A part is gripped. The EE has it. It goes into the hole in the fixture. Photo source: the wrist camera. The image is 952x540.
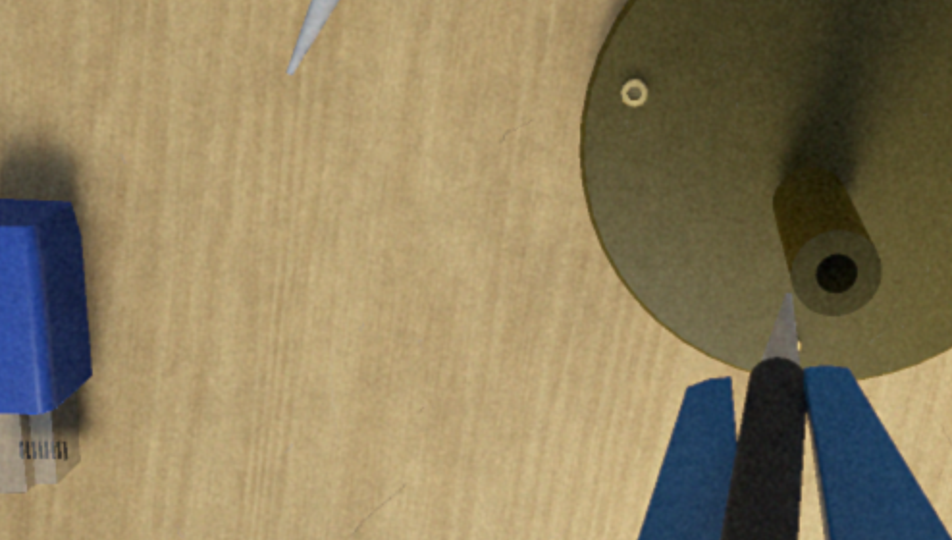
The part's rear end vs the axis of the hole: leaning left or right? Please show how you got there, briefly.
Leading end at (788,296)
30 mm back along its center line: (773,421)
If it were straight, that would be at (818,418)
The difference has a component of 43.6 px left
At about 9.45 px/mm, that's 43.6 / 9.45 = 4.6 mm
Its rear end leans asin(4.6 / 30) = 9° that way, so its leading end points right
So: Left

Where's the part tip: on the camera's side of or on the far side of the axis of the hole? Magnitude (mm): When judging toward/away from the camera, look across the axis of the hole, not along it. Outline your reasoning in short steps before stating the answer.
Leading end at (788,296), hole at (836,273)
Gap along the axis ≈ 8.1 mm
Pushed straight in, it lands at (782,272)
Its miss has a component of 17.8 px towards the camera
Scale that way ≈ 6.38 px/mm
Offset = 17.8 / 6.38 = 2.8 mm
So: Camera's side, 2.8 mm

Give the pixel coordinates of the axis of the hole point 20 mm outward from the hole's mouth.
(861,339)

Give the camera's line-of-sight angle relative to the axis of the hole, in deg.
25°

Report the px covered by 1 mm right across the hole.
6.9

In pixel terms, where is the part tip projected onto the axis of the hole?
(845,297)
